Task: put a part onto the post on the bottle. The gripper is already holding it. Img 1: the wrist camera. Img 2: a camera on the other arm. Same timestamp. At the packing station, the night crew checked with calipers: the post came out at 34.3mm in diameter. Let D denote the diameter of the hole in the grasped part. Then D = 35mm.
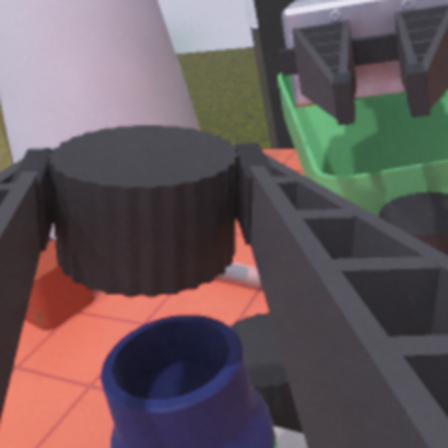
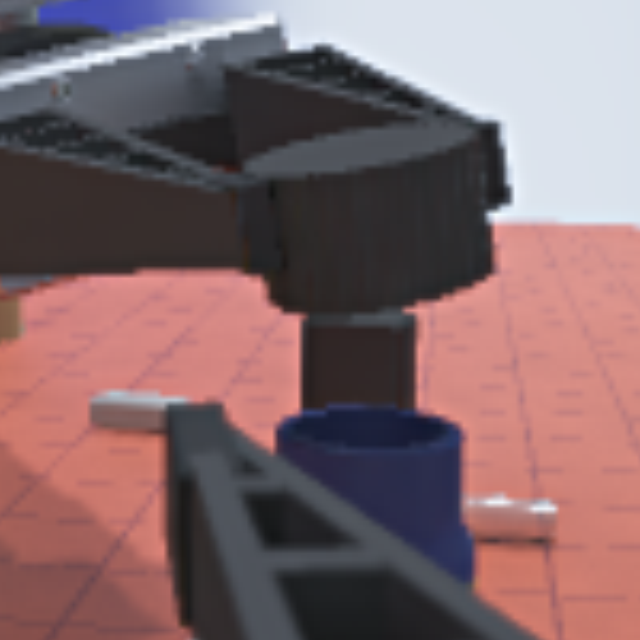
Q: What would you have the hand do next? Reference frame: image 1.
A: Swing the part's top 12 degrees left, pivoting on its bottom. Shift the part 0.8 mm left and 3.5 mm closer to the camera. Then push it straight on.

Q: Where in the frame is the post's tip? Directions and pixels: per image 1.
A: [170, 356]

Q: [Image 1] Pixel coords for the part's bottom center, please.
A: [146, 249]

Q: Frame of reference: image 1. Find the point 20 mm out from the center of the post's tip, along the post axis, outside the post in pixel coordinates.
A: [151, 284]

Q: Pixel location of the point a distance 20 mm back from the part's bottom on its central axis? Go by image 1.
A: [144, 166]

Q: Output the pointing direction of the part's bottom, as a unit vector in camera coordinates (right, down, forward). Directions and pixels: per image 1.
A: [0.01, 0.95, 0.33]

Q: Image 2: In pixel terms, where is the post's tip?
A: [370, 427]

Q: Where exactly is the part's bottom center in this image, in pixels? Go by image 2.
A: [381, 280]

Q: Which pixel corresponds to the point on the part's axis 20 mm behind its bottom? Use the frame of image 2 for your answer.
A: [363, 167]

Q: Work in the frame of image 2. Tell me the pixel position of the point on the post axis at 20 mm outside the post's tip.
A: [373, 316]

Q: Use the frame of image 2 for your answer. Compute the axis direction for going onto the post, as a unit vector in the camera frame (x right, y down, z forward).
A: [0.01, 0.97, 0.24]

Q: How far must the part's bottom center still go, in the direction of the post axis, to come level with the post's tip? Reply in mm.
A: 27.0 mm

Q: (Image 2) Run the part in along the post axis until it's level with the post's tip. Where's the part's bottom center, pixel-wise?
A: [378, 432]

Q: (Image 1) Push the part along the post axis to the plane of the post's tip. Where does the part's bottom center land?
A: [171, 346]

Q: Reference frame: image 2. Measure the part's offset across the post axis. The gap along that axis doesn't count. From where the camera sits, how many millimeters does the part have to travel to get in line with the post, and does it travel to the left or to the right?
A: 1.4 mm, to the left

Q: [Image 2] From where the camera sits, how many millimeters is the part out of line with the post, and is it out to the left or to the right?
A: 1.4 mm, to the right
